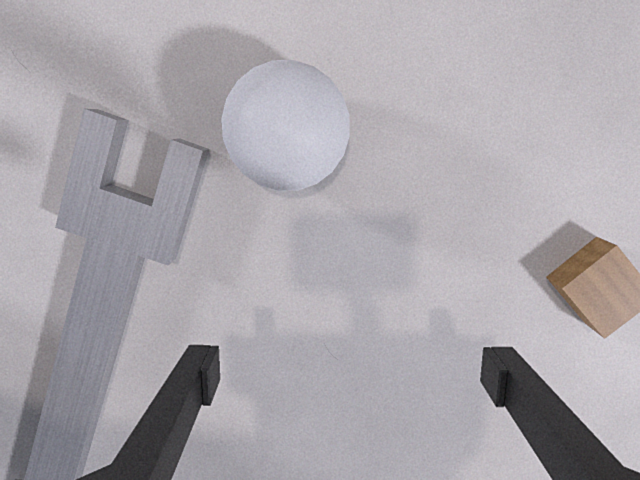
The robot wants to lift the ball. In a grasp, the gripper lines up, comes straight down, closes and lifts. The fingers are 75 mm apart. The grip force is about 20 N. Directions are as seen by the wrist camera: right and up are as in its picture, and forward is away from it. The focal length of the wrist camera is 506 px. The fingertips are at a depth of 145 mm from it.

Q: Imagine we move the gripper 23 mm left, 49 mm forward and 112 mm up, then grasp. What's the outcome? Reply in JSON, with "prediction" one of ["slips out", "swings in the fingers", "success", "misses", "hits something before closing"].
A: {"prediction": "misses"}

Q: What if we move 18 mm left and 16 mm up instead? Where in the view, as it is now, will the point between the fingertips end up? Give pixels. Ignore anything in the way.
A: [289, 307]

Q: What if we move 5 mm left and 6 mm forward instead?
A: [331, 357]
